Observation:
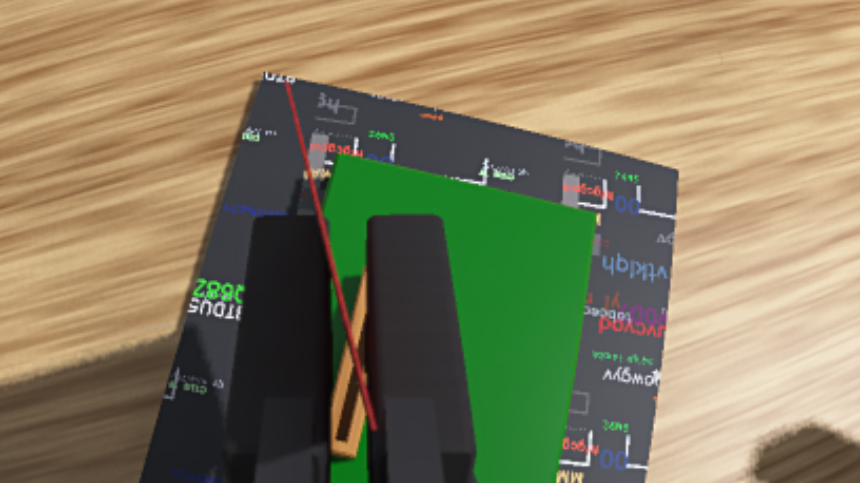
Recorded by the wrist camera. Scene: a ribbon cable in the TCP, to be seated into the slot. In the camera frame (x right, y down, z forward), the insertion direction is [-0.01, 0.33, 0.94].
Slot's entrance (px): (360, 358)
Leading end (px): (346, 333)
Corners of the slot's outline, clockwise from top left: (373, 278), (384, 280), (346, 442), (334, 439)
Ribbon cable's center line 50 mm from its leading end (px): (333, 272)
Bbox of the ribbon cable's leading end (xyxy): [324, 251, 368, 416]
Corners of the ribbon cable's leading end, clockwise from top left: (324, 252), (327, 251), (368, 416), (366, 416)

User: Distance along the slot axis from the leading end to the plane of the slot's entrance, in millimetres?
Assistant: Can't tell exactly from nearly end-on: probably 4 to 18 mm. A look from the side would settle it.
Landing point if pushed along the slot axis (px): (344, 355)

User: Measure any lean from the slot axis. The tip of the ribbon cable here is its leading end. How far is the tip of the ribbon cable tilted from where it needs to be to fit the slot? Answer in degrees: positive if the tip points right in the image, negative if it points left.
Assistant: +3°

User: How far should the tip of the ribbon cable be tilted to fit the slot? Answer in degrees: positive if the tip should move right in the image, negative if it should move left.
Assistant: -3°

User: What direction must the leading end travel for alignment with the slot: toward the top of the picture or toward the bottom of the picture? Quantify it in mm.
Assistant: Down, 0.5 mm

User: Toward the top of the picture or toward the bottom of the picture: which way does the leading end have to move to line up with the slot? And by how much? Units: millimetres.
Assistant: Down, 0.5 mm

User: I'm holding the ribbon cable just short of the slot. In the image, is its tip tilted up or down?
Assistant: Up

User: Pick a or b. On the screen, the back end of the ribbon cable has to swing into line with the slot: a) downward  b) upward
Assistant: b

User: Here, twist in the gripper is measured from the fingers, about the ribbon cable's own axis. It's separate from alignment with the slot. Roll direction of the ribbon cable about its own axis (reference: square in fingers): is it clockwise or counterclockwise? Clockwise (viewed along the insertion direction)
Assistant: Counterclockwise

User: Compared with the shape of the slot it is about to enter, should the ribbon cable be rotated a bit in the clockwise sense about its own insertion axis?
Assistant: Yes

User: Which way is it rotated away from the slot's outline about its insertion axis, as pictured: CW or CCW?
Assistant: CCW
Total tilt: 9°
